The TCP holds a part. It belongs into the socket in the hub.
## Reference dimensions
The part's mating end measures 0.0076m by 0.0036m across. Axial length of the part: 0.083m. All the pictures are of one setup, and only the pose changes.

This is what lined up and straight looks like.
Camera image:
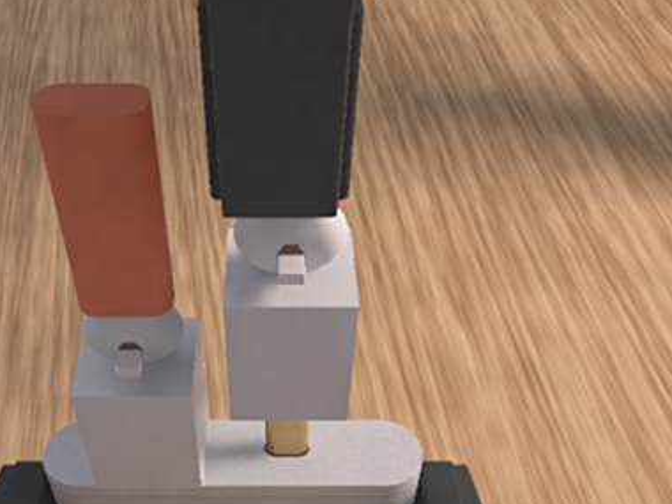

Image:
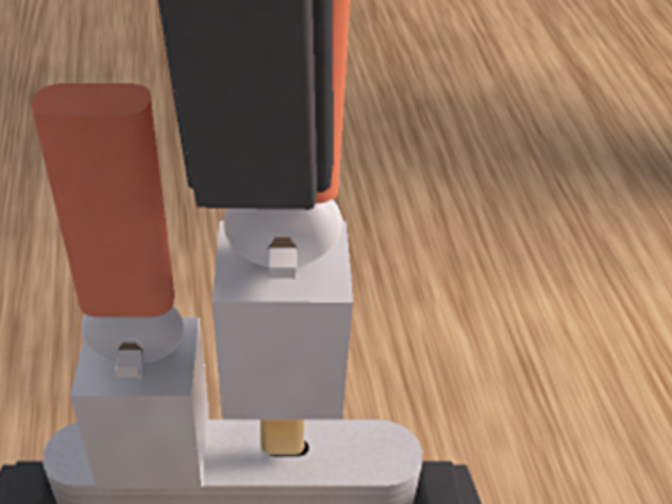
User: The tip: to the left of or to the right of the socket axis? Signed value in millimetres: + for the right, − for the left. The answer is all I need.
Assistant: -1

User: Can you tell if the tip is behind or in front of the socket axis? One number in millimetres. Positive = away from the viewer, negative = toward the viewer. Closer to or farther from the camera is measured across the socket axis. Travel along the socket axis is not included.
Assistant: -2

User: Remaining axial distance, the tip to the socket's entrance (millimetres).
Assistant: 3 mm

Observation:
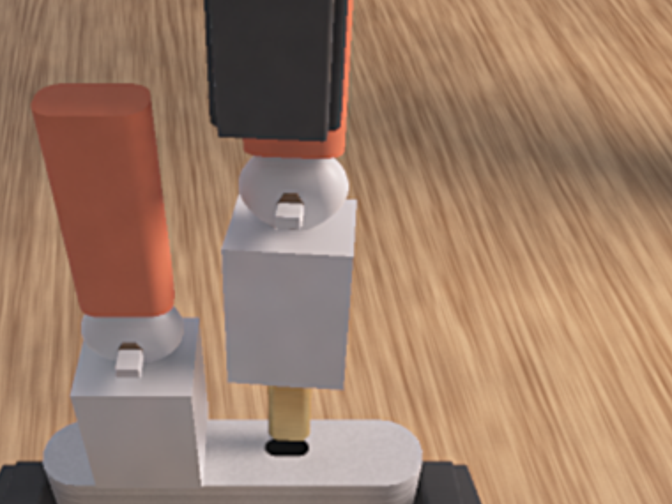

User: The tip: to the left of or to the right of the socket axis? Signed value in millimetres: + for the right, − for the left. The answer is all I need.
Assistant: 0

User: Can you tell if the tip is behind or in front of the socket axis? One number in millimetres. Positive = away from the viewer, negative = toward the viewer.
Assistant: 1

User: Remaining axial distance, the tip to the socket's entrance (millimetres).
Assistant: 2 mm

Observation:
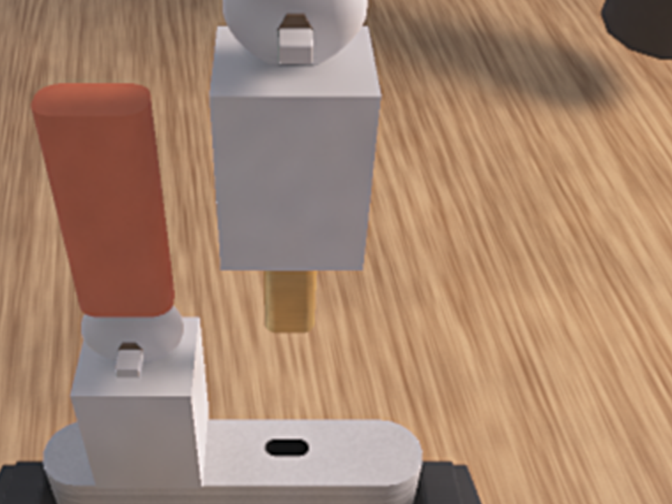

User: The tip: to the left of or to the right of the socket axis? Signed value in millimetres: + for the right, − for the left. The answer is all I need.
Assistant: 0

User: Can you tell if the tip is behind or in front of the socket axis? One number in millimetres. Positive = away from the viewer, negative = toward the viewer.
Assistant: 0

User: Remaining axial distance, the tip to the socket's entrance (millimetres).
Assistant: 30 mm

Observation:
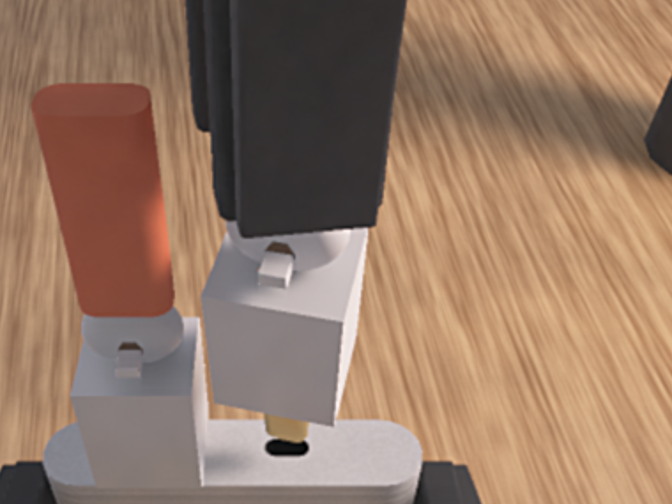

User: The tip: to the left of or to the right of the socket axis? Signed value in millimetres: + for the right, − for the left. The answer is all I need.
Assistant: 0

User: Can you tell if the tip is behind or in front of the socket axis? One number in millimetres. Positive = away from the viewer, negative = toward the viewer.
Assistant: -2

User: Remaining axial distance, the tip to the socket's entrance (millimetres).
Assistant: 7 mm

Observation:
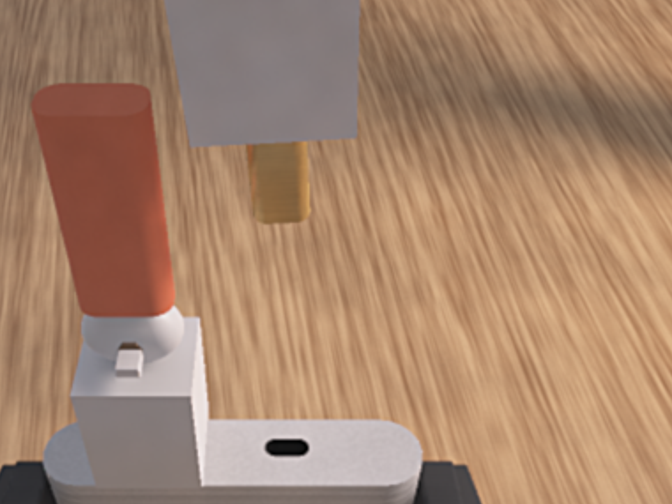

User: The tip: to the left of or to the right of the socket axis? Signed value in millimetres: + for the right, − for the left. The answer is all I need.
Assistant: -1

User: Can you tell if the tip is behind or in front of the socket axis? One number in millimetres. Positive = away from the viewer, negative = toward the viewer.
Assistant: 0

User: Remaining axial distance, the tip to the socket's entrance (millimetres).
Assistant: 49 mm

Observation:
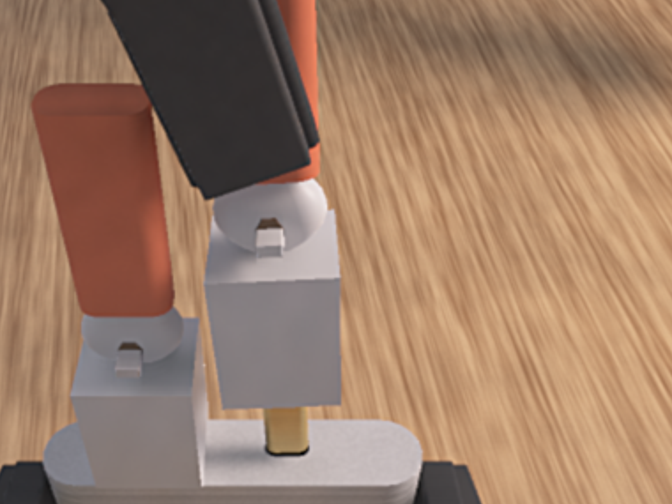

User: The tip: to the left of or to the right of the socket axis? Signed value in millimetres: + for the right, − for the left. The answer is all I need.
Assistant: 0

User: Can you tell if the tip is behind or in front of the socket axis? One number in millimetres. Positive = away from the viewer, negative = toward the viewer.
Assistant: -1

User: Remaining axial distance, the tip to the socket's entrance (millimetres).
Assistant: 2 mm

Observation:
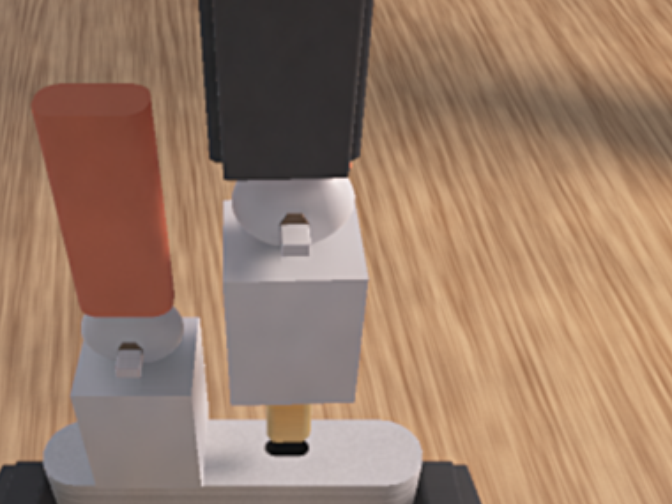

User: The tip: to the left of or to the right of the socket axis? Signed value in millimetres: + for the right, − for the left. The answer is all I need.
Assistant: 0

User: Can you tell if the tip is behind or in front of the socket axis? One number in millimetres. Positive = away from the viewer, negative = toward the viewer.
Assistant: -3

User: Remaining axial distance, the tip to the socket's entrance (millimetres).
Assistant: 7 mm
